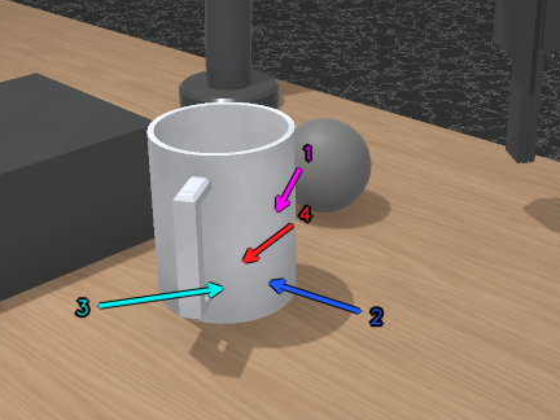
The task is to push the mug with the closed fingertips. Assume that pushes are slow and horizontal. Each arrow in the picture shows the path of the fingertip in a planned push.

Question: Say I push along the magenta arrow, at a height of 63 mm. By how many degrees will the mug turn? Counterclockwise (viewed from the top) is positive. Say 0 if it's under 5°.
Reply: -39
